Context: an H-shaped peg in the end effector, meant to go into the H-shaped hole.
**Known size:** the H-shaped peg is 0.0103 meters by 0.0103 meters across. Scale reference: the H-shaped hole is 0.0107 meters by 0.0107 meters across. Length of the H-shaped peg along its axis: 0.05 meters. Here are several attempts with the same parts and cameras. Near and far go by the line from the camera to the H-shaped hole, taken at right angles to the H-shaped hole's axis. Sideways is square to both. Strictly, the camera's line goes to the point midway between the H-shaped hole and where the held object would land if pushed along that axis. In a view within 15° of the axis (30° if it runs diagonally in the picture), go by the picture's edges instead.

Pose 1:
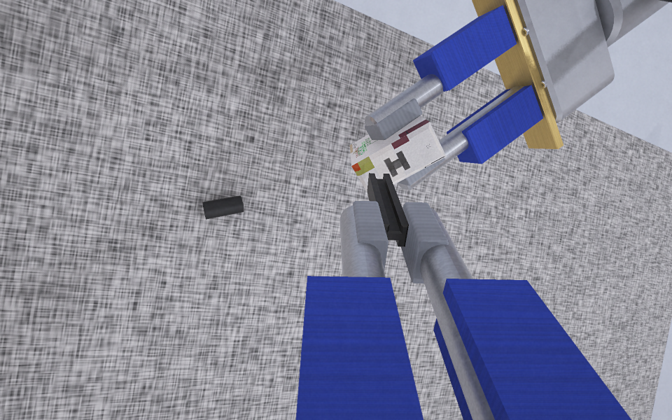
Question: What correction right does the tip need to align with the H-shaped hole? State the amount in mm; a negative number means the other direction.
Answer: +13
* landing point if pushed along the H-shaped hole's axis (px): [376, 175]

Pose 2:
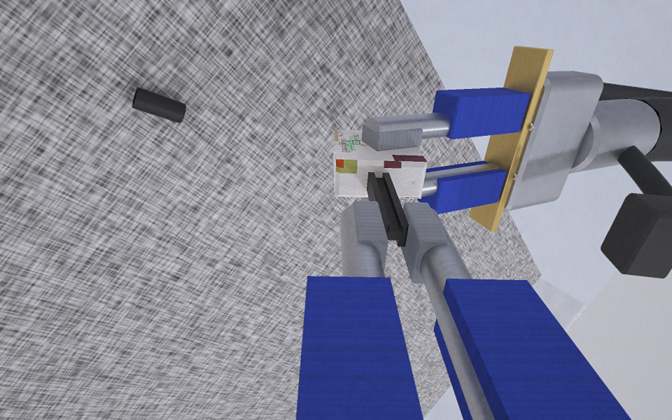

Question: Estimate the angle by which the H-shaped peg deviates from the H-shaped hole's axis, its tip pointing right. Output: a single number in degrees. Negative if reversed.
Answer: 0

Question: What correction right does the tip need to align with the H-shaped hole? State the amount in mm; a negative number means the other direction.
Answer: 0
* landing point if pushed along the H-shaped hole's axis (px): [377, 181]

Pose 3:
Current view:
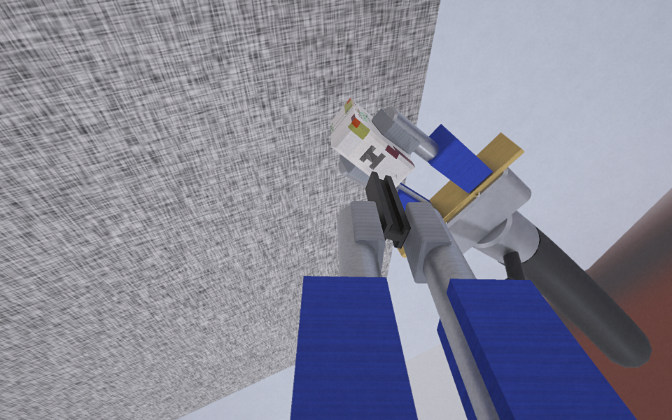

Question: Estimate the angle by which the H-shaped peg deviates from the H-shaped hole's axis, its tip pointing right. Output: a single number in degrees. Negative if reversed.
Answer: 0
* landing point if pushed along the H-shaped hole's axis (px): [372, 164]

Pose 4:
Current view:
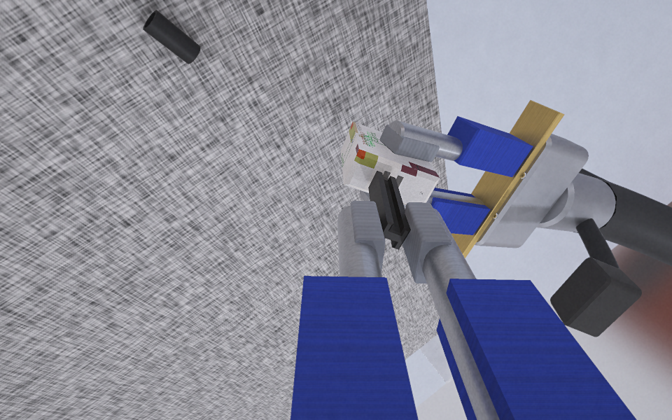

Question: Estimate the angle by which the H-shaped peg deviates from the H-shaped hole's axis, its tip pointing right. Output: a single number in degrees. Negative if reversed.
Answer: +2

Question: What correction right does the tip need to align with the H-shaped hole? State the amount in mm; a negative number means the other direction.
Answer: +4
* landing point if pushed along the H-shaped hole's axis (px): [381, 180]

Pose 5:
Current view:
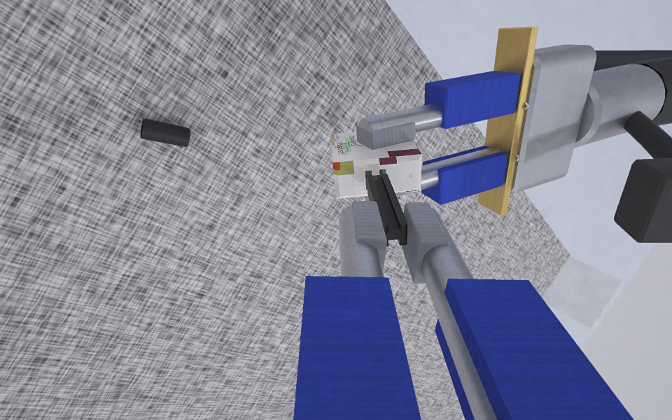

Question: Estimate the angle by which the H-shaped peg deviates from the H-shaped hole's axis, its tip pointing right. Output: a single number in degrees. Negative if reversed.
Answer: 0
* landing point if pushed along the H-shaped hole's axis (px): [375, 179]
